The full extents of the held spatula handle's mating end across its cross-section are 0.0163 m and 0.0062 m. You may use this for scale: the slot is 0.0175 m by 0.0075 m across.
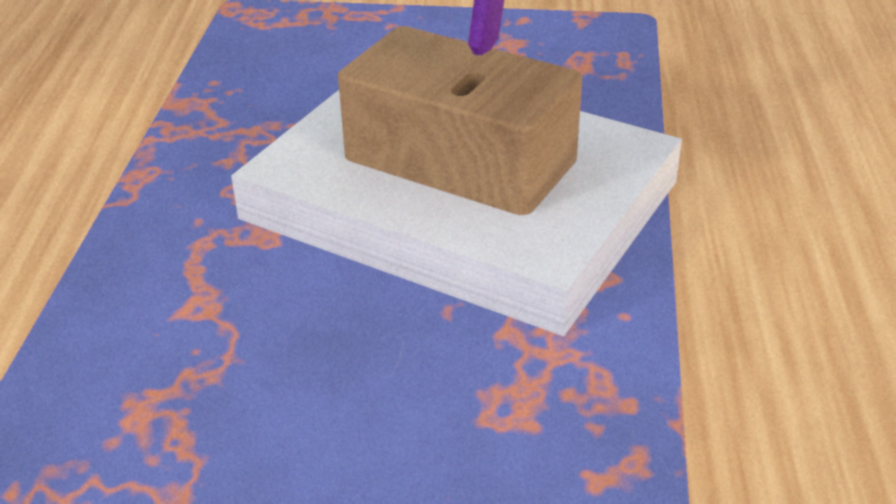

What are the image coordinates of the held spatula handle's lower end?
[481, 51]

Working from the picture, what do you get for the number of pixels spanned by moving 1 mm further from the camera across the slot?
1.4

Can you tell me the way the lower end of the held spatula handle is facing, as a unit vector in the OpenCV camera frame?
[-0.12, 0.84, 0.53]

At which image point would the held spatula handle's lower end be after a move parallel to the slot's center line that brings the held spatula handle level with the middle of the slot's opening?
[481, 78]

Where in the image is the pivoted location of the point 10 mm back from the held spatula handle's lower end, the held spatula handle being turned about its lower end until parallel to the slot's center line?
[481, 25]

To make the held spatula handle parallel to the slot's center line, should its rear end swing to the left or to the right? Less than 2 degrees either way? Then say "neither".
left

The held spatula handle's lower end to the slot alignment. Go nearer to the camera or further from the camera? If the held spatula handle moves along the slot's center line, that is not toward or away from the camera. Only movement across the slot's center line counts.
nearer

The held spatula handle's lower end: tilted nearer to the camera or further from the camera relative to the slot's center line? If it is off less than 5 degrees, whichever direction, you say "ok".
nearer

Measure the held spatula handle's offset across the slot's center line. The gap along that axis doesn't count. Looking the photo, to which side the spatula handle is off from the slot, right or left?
Right
